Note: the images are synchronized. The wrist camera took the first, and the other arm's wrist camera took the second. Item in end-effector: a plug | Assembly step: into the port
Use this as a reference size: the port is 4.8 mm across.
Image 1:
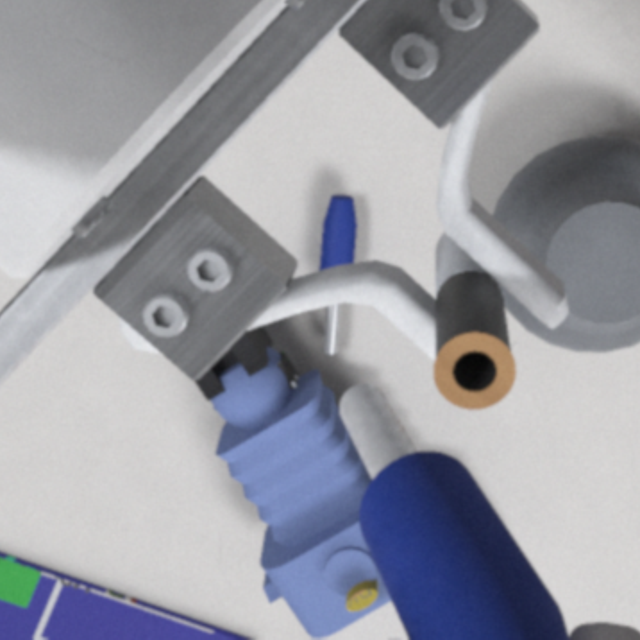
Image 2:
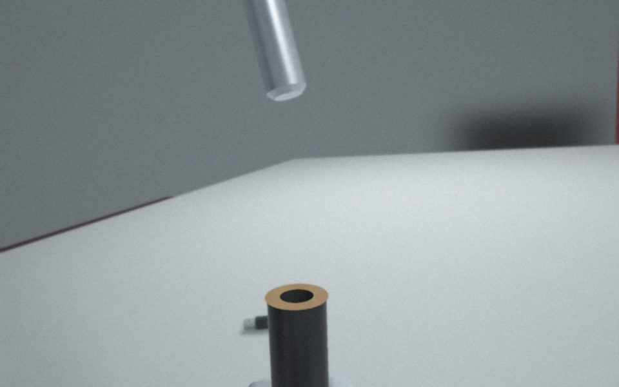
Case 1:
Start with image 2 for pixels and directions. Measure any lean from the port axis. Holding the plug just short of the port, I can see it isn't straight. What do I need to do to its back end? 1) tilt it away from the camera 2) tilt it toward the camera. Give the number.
2

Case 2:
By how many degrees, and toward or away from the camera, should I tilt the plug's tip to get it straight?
11 degrees, away from the camera.

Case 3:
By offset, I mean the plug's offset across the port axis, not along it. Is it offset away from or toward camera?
Toward

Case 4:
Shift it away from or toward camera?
Away

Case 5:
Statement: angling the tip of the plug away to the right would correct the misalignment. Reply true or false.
false

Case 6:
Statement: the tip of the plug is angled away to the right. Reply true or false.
true
